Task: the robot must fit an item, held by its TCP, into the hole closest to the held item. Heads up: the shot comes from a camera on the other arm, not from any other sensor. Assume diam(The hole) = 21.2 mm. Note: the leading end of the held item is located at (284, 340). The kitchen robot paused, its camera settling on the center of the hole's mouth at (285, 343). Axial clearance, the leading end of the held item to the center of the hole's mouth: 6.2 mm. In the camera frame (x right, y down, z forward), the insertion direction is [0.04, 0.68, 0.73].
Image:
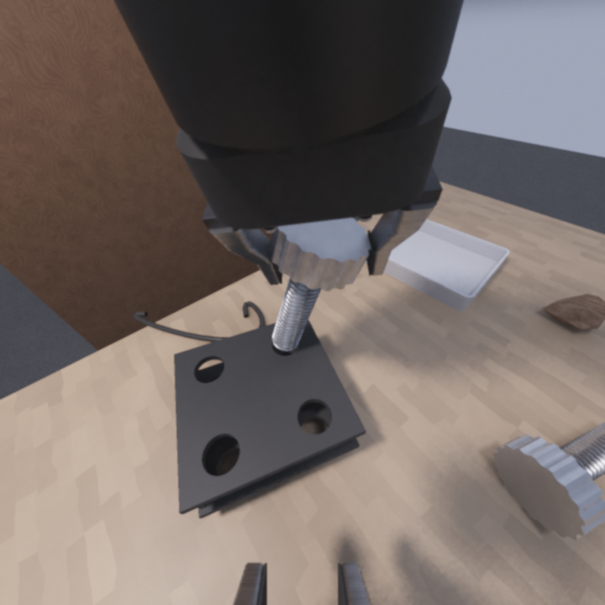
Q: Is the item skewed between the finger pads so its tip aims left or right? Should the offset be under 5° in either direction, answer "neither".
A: left
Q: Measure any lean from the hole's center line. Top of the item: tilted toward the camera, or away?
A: Toward
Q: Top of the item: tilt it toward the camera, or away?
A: Away
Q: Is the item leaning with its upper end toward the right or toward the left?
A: Its upper end is leaning toward the right.
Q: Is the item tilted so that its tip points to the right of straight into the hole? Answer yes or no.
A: no
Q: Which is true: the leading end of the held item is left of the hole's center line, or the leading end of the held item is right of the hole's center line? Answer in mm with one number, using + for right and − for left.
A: -0.2
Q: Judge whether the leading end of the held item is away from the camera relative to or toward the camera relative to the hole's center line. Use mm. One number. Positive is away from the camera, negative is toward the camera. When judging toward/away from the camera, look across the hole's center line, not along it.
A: -1.0
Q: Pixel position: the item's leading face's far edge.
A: (283, 330)
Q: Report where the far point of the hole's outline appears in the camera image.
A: (284, 332)
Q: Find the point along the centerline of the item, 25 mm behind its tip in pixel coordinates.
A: (292, 319)
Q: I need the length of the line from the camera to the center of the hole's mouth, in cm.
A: 19.7 cm
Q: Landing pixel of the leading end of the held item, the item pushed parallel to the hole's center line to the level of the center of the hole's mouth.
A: (285, 344)
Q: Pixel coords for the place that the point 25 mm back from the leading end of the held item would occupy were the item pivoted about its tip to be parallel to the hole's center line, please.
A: (281, 318)
